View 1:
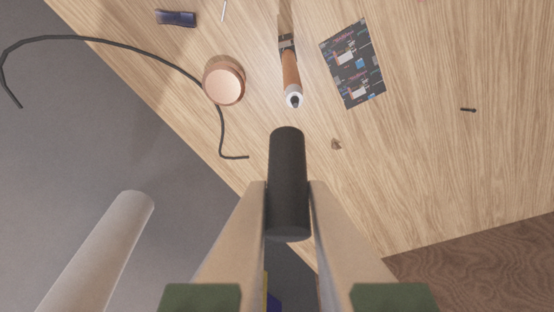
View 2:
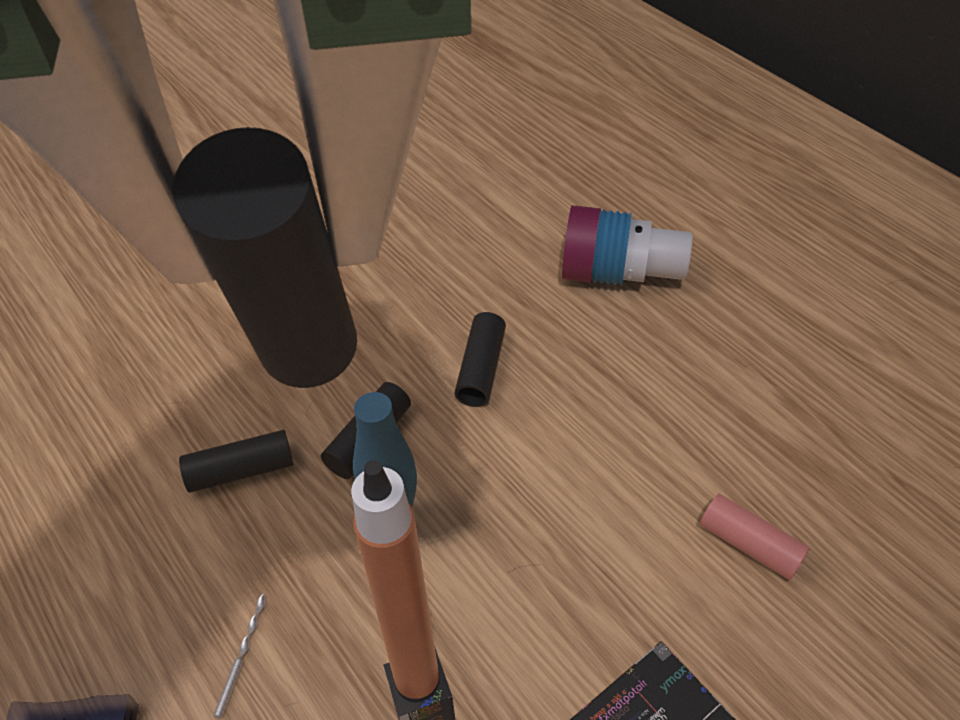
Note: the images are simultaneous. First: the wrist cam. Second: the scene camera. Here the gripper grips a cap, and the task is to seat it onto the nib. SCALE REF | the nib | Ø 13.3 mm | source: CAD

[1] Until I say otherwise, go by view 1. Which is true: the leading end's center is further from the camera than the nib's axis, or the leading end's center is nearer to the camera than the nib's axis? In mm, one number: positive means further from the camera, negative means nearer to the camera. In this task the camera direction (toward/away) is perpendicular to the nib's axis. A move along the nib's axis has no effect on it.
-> -2.3
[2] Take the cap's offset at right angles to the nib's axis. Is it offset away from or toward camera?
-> Toward
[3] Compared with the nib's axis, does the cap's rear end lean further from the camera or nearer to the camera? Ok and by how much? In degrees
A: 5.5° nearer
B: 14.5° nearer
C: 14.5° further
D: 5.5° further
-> C
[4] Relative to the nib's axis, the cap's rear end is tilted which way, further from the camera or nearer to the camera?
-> further
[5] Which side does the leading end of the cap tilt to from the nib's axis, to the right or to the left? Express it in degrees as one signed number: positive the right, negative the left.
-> 3.1
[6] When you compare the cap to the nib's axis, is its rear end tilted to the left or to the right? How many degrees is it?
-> left, 3.1°
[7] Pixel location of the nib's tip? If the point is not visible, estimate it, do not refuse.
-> [295, 105]
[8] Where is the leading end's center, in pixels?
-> [287, 138]
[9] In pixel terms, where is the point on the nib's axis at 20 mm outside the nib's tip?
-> [297, 119]
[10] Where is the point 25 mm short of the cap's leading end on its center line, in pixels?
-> [287, 178]
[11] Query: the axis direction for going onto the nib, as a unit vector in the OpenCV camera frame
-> [0.00, -0.60, 0.80]
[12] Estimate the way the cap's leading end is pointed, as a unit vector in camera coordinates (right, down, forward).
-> [0.02, -0.79, 0.62]
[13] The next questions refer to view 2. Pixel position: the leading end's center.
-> [308, 343]
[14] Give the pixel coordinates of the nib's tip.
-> [373, 467]
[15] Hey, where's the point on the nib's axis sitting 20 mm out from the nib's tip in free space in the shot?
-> [362, 414]
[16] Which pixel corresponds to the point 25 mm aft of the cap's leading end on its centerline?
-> [280, 276]
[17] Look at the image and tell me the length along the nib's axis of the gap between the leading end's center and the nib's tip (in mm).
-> 42.4 mm
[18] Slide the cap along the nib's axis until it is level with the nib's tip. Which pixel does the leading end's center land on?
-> [340, 466]
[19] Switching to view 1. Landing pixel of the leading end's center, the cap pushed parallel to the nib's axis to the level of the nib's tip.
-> [284, 103]
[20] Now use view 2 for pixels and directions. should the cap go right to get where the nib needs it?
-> yes
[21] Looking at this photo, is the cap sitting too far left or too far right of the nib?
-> It's sitting too far left.
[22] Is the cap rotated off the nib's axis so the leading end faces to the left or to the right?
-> right
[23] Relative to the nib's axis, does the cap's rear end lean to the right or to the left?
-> left
